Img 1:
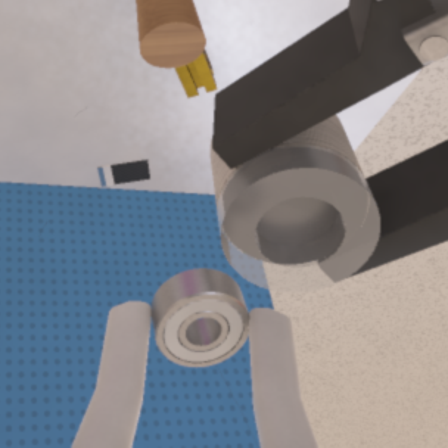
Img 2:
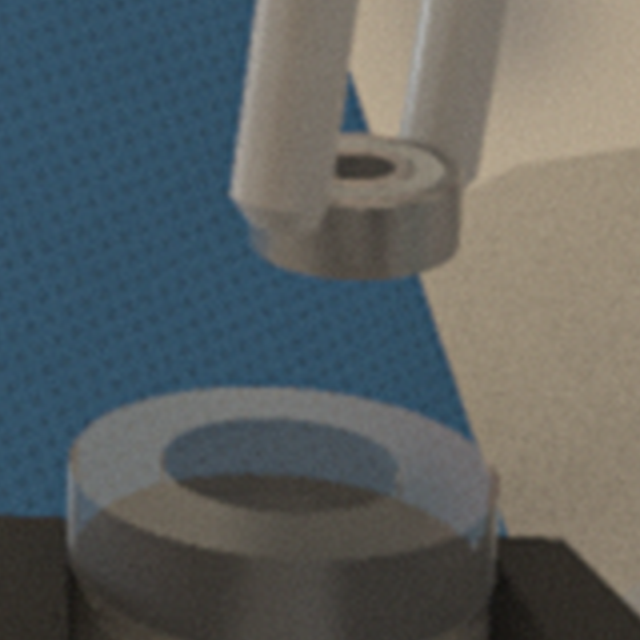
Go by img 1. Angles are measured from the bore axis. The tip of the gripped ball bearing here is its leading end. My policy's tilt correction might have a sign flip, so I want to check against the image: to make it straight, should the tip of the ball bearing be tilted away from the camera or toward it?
The tip should be tilted toward the camera.
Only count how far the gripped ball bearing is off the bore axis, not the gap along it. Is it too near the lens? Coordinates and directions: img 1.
No
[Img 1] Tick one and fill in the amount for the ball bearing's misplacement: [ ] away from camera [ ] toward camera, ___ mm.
Away from camera, 3.0 mm
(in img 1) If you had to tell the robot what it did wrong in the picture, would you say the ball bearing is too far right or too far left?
I'd say it's too far left.
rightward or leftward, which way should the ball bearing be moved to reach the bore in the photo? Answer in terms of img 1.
rightward
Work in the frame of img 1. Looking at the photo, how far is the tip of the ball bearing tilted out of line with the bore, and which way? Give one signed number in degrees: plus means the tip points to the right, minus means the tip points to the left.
-8°
